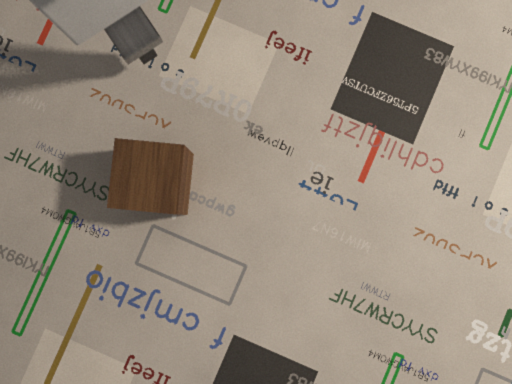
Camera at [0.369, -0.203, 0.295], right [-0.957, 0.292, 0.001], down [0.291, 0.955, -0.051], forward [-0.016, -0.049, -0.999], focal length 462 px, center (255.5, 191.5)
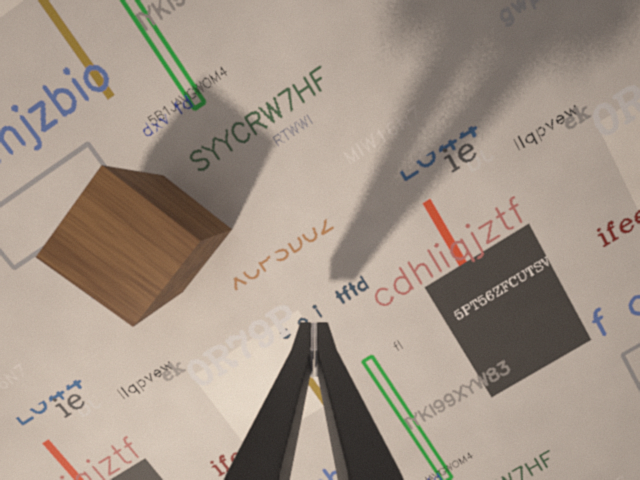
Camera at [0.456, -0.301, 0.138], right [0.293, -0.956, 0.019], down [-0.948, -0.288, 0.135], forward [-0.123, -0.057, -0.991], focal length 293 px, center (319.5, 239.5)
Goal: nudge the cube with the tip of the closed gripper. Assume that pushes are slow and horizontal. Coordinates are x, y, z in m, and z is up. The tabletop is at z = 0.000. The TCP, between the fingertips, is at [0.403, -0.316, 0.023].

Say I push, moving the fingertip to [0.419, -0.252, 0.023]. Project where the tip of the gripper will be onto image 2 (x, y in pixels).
[168, 254]

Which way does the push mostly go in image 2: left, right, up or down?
left

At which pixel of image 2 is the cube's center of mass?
[150, 241]

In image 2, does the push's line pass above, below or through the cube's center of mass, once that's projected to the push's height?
Through it

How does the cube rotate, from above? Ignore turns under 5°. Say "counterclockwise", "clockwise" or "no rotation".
no rotation

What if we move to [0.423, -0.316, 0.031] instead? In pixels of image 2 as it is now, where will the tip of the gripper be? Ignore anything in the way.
[326, 295]

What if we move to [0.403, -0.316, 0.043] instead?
[314, 359]

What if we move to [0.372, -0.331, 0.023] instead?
[324, 408]
